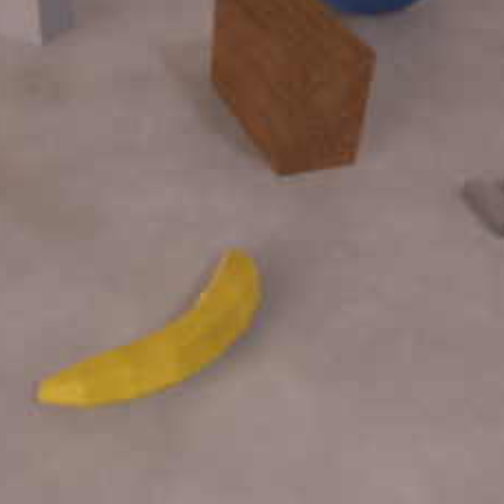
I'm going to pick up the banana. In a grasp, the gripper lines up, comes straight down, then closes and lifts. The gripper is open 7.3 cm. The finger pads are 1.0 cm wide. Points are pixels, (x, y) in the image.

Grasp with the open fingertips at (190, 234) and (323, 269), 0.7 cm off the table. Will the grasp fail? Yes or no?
Yes
